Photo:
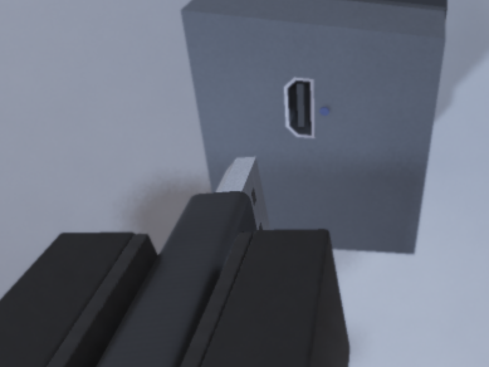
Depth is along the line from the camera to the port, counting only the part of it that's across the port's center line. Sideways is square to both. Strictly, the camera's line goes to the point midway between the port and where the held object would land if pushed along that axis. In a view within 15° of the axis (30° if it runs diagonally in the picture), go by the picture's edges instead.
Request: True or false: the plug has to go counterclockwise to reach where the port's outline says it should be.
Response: False.

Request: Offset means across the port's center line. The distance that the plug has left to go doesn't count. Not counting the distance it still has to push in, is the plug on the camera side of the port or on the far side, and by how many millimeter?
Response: On the camera side, 5.9 mm.

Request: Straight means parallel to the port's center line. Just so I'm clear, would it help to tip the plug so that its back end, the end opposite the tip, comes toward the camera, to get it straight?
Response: No

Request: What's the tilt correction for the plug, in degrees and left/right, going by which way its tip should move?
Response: 2° right

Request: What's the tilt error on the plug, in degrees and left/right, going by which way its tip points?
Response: 2° left

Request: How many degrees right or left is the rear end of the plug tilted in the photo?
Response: 2° right.

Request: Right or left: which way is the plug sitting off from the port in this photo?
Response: left
